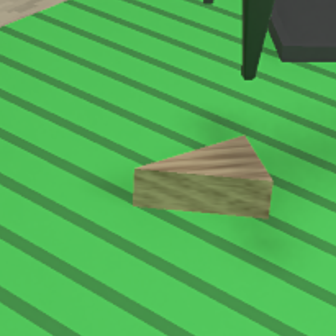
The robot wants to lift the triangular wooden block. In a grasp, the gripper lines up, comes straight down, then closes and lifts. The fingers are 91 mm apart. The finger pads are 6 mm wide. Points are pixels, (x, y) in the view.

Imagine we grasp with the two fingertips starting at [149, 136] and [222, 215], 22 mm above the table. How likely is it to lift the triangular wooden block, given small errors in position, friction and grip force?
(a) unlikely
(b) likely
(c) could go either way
b
